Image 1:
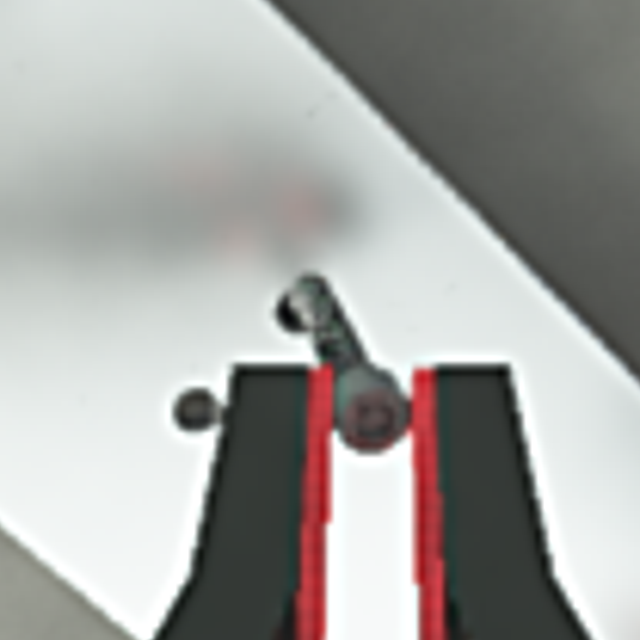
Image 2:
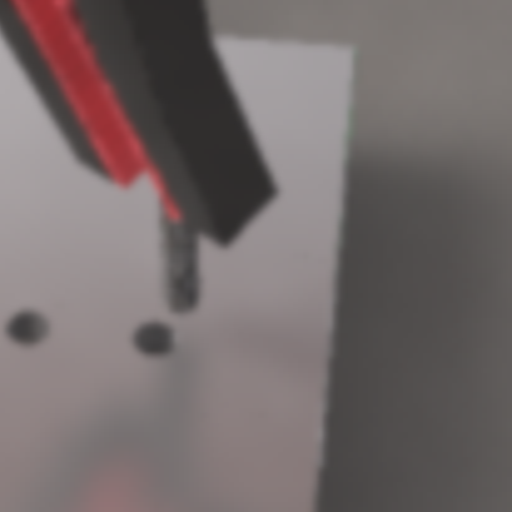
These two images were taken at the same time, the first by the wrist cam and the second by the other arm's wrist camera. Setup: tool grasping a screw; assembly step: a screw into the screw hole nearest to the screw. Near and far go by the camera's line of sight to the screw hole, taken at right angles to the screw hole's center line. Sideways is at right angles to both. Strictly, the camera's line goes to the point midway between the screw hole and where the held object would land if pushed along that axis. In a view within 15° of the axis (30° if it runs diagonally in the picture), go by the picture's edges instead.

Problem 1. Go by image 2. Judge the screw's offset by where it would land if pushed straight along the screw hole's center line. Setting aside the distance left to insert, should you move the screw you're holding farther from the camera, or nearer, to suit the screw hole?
Nearer

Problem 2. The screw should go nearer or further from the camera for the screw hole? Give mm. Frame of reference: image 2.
Nearer, 2.4 mm.

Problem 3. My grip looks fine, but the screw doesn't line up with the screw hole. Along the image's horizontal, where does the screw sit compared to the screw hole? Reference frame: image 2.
To the right of it.

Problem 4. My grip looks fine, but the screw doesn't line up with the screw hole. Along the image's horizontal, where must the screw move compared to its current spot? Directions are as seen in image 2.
To the left of it.

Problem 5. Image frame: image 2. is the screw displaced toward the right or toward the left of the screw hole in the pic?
toward the right
